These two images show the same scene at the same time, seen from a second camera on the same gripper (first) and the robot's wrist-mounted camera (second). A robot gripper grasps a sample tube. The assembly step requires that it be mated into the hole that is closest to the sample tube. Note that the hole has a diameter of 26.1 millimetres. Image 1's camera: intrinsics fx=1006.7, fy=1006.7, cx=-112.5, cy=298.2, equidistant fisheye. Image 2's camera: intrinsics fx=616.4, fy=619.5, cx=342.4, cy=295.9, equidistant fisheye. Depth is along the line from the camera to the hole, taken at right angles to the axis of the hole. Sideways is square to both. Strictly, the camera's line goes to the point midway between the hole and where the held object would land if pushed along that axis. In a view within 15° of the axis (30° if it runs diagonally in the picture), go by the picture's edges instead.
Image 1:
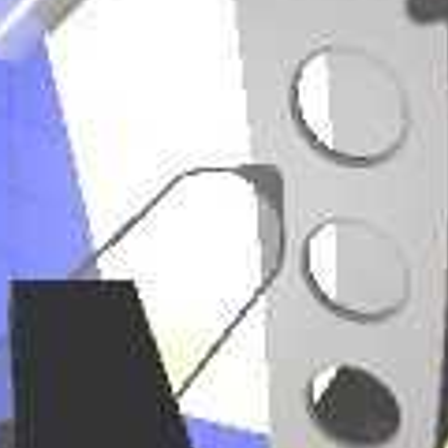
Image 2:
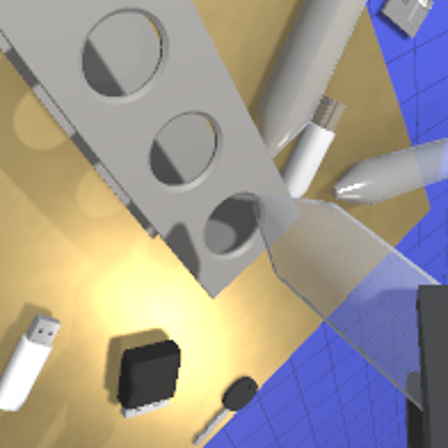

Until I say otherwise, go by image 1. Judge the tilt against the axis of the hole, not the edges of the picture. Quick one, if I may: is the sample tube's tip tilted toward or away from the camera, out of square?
Away
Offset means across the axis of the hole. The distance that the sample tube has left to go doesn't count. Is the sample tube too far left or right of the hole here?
left
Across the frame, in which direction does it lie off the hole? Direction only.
left
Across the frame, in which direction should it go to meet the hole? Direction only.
right
